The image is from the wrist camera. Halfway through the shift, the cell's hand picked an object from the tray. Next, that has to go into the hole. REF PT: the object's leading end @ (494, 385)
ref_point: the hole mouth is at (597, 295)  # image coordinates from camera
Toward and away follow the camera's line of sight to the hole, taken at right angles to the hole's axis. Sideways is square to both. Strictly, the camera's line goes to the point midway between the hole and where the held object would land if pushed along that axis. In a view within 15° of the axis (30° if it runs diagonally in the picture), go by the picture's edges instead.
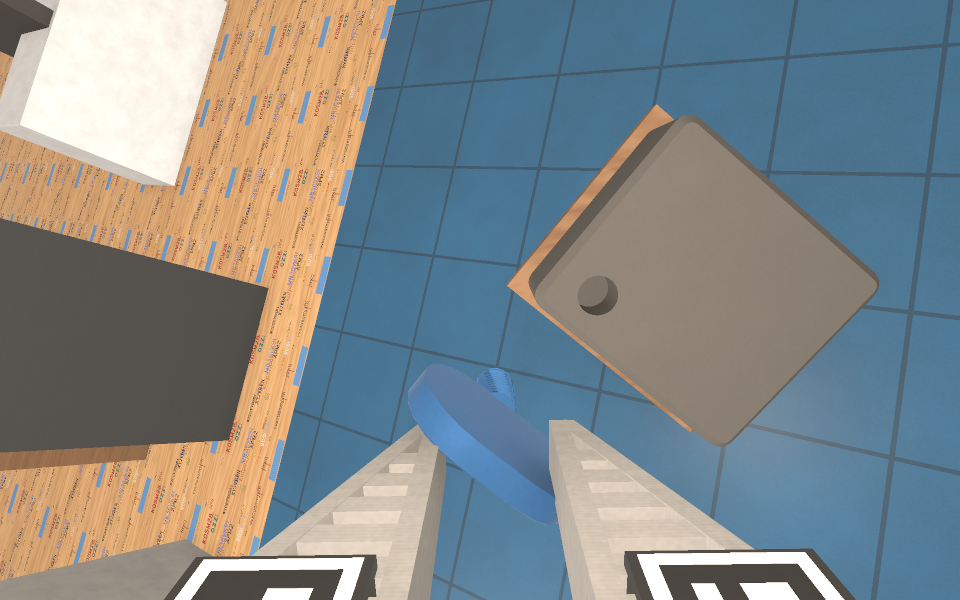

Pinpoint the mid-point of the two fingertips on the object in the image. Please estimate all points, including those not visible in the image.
(496, 446)
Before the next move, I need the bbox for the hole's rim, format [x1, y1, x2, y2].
[577, 275, 618, 315]
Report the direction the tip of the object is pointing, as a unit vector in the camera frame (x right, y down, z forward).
[0.02, -0.19, 0.98]
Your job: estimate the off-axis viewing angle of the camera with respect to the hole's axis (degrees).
16
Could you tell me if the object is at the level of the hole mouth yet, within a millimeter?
No
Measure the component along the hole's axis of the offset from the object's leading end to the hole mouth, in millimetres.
11.6
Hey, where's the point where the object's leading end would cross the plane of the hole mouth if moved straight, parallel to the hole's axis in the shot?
(494, 367)
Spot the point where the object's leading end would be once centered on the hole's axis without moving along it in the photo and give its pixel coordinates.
(609, 306)
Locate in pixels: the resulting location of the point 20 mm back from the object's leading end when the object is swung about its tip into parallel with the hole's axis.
(495, 427)
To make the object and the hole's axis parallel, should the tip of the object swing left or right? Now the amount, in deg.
0°
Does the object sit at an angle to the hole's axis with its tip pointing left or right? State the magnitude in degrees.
0°
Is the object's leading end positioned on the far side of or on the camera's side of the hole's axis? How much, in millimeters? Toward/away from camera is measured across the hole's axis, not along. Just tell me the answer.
6.3 mm to the far side
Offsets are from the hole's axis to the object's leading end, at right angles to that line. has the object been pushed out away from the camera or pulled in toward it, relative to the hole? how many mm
pushed out away from the camera, 6.3 mm
